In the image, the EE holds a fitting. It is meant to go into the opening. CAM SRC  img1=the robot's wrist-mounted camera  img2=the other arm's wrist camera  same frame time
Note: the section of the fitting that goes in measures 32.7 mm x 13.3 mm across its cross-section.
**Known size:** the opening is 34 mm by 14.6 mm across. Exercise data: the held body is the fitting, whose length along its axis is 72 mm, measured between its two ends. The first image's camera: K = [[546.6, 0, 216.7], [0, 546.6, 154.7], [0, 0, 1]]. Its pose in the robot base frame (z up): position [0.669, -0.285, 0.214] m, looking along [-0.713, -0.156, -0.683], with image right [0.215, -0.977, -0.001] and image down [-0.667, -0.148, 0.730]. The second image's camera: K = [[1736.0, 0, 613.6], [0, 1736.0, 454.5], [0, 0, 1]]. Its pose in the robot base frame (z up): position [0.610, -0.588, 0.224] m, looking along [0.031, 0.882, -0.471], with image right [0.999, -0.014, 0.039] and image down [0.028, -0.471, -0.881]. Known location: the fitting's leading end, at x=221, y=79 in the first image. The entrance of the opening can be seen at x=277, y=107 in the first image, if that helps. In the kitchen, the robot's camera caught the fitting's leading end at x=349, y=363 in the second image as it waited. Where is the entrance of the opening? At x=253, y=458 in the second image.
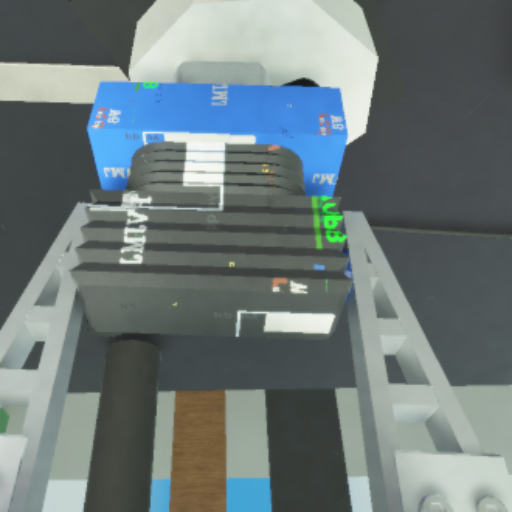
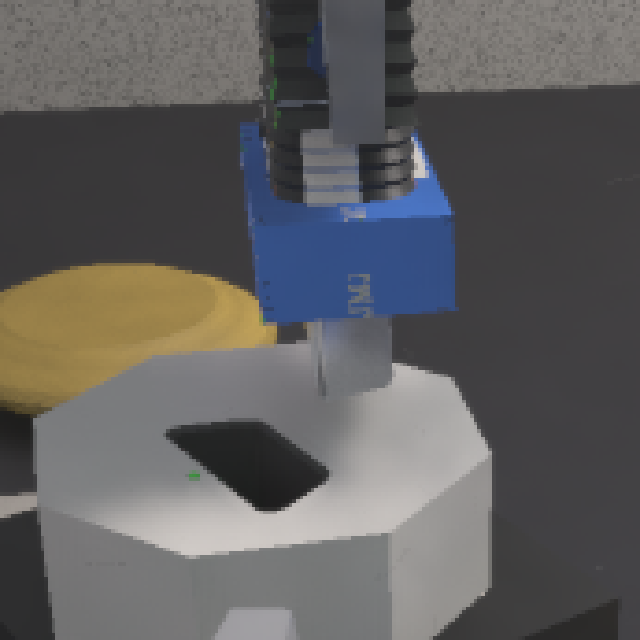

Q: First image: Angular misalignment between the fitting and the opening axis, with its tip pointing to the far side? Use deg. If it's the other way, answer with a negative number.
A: -1
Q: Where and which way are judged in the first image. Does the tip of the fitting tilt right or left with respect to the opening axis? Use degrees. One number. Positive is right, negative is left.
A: 2
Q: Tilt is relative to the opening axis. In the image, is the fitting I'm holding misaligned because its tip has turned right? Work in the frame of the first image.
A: Yes
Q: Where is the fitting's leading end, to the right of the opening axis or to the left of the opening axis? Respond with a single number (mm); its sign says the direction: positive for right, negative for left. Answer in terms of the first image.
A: -16.4
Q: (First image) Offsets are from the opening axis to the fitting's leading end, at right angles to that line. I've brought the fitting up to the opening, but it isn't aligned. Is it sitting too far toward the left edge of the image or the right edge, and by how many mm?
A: The left edge, 16.4 mm
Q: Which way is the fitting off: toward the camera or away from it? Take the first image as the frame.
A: Toward the camera, 19.9 mm.
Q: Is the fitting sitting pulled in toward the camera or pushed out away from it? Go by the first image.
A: Pulled in toward the camera, 19.9 mm.
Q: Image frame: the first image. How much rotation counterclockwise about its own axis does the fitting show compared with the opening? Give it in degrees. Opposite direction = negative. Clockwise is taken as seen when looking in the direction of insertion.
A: -27
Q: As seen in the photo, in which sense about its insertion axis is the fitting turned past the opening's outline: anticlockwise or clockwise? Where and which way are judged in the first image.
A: clockwise
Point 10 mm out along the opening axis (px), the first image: x=279, y=129
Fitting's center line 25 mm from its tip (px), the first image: x=218, y=142
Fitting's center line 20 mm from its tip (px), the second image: x=343, y=256
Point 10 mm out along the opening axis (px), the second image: x=249, y=405
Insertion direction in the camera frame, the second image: [-0.04, 0.88, 0.47]
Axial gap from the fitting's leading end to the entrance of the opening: 8.1 mm
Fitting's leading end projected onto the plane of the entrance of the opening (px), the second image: x=351, y=403
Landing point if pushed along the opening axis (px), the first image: x=221, y=61
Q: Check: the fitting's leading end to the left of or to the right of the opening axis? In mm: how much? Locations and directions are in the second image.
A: 17.3 mm right
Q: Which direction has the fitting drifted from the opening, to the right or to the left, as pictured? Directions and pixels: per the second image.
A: It has drifted to the right.
